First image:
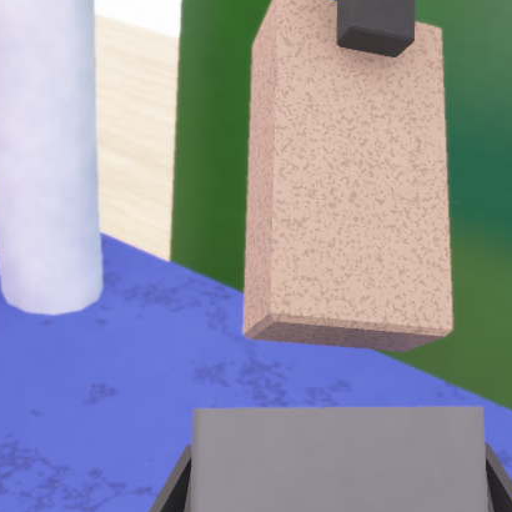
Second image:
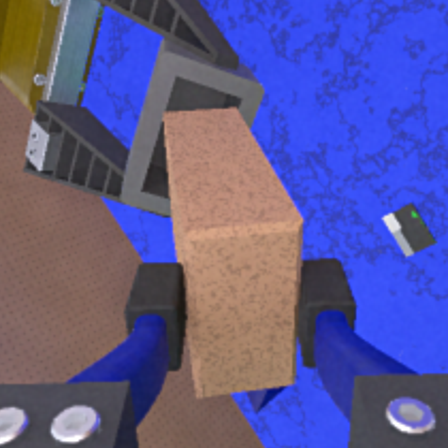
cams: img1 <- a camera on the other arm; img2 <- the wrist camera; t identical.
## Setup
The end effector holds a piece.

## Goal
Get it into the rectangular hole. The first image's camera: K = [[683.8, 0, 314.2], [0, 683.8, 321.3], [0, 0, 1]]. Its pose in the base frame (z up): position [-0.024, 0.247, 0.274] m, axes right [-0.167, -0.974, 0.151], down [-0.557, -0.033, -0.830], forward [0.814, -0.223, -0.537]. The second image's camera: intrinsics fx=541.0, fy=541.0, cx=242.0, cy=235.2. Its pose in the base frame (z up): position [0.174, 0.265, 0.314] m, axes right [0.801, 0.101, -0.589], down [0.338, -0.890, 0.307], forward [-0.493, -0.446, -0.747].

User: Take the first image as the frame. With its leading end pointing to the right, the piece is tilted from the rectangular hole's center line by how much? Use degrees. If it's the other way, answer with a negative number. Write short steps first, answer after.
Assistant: Leading end at (345,338)
50 mm back along its center line: (345,109)
If it were straight, that would be at (342,102)
The difference has a component of 2.8 px to the right
At about 4.71 px/mm, that's 2.8 / 4.71 = 0.6 mm
Its rear end leans asin(0.6 / 50) = 1° that way, so its leading end points to the left
Answer: -1

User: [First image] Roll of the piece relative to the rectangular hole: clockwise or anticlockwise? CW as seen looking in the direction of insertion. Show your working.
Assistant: Across its leading end, its midline runs from (261,331) to (422,344)
Matched to the rectangular hole, that would run from (258,337) to (432,338)
So it's rolled about 21° anticlockwise
Answer: Anticlockwise

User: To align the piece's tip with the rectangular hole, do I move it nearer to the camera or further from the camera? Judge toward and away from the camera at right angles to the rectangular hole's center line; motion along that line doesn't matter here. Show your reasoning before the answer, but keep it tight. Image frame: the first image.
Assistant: The first image: leading end at (345,338), rectangular hole at (336,411)
The second image: leading end at (202,172), rectangular hole at (190,146)
Let g be the gap along the axis, d the offset away from the first image's camera, and s the offset to the right in the first image
s ≈ 1.9 mm
In the first image it looks 14.4 mm out along the axis: 1.0 g - 0.04 d = 14.4
In the second image it looks 2.6 mm across the axis (right is positive): 0.9 d - 0.44 s = 2.6
Solving: g = 14.6 mm, d = 3.8 mm
Answer: Nearer

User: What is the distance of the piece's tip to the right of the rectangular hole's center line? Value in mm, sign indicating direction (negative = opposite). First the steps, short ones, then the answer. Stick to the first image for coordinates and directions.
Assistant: Leading end at (345,338), rectangular hole at (336,411)
Gap along the axis ≈ 14.5 mm
Pushed straight in, it lands at (346,412)
Its miss has a component of 10.0 px to the right
Scale that way ≈ 5.23 px/mm
Offset = 10.0 / 5.23 = 1.9 mm
Answer: 1.9

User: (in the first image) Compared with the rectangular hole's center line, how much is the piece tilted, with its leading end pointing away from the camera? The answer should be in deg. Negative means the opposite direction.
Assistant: -3

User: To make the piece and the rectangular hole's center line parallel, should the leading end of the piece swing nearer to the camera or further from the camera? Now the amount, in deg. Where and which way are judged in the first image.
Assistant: 3° further
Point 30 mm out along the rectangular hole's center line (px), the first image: (334,257)
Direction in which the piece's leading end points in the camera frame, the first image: [-0.01, 0.97, -0.23]
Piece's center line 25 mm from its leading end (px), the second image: (214,210)
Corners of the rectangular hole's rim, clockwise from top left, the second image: (175,75), (242,98), (203,208), (140,191)
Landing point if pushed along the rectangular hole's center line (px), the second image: (199,155)

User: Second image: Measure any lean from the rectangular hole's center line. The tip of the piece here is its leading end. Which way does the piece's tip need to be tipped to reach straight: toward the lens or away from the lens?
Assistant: Away from the lens, by 2°.

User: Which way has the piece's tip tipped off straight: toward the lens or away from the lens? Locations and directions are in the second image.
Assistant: Toward the lens, by 2°.
